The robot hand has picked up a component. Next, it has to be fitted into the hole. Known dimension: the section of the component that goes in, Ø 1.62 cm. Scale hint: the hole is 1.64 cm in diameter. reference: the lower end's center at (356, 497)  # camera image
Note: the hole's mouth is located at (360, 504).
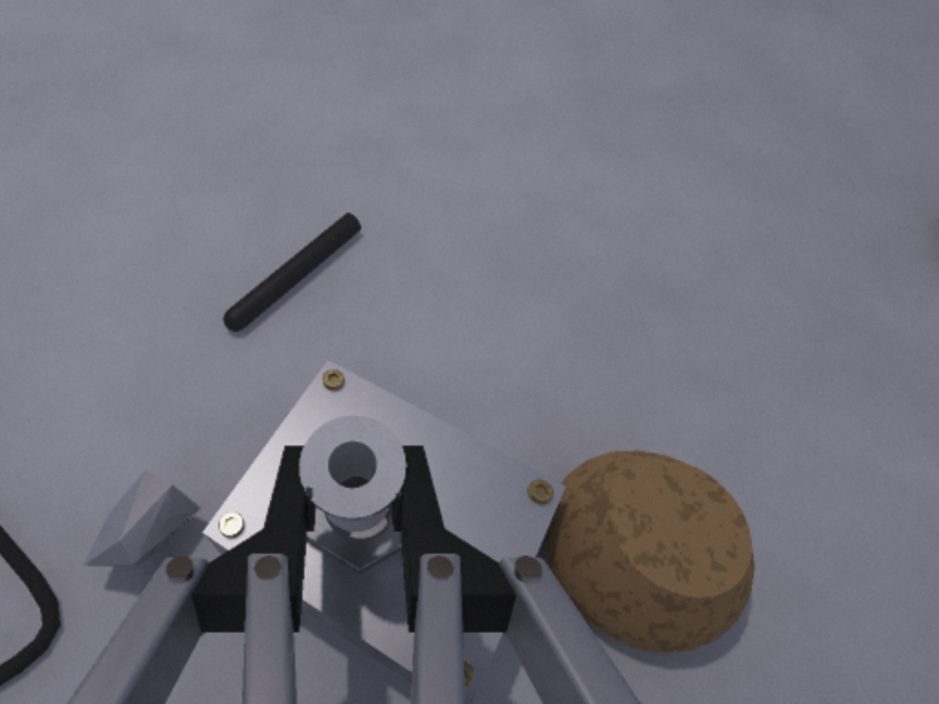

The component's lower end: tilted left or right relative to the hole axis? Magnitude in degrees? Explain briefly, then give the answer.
Lower end at (356, 497)
20 mm back along its center line: (352, 468)
If it were straight, that would be at (356, 467)
The difference has a component of 3.6 px left
At about 4.79 px/mm, that's 3.6 / 4.79 = 0.8 mm
Its top leans asin(0.8 / 20) = 2° that way, so its lower end points right
=> 2° right
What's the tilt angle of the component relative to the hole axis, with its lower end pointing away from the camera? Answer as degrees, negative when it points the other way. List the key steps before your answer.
If it were straight, the component would be seen about 17° from end-on
It's seen about 17° from end-on
Its top leans 17 - 17 = 0°
=> 0
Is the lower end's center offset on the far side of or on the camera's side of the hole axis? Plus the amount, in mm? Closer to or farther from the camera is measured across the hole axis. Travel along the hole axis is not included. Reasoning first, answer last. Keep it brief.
Lower end at (356, 497), hole at (360, 504)
Gap along the axis ≈ 16.0 mm
Pushed straight in, it lands at (356, 516)
Its miss has a component of 11.5 px towards the camera
Scale that way ≈ 3.82 px/mm
Offset = 11.5 / 3.82 = 3.0 mm
=> 3.0 mm to the camera's side
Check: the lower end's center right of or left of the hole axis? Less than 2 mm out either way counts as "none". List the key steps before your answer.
Lower end at (356, 497), hole at (360, 504)
Gap along the axis ≈ 16.0 mm
Pushed straight in, it lands at (356, 516)
Its miss has a component of 4.0 px left
Scale that way ≈ 3.83 px/mm
Offset = 4.0 / 3.83 = 1.0 mm
=> none
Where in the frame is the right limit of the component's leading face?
(390, 497)
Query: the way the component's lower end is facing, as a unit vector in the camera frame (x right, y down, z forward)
[0.04, 0.52, 0.85]
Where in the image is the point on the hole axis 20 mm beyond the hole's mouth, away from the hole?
(361, 479)
